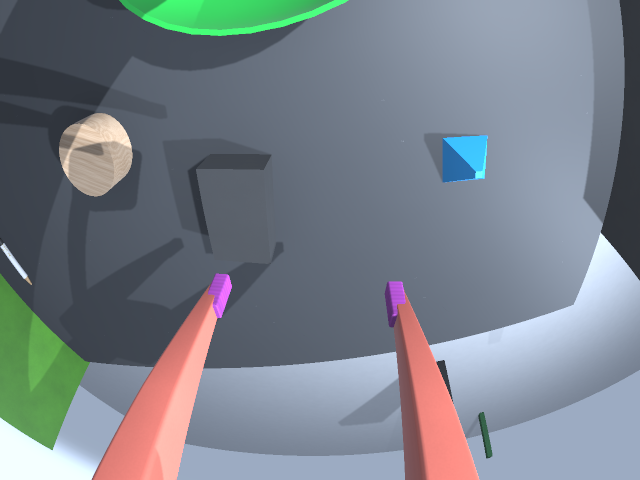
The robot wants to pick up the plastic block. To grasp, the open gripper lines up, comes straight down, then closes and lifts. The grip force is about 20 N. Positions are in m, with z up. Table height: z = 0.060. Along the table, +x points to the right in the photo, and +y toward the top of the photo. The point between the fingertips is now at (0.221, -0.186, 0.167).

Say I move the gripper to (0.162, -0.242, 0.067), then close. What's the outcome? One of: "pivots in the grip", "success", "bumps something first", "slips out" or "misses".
success

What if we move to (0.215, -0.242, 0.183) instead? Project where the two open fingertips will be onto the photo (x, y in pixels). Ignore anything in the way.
(236, 366) and (362, 374)

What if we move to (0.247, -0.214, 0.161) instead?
(291, 311) and (423, 314)

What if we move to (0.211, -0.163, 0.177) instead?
(191, 256) and (373, 264)

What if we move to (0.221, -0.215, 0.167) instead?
(241, 318) and (377, 324)

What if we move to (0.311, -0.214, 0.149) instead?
(406, 297) and (511, 295)

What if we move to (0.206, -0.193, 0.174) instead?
(202, 299) and (353, 308)

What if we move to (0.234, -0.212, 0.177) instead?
(261, 331) and (405, 336)

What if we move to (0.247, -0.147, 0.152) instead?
(284, 191) and (451, 199)
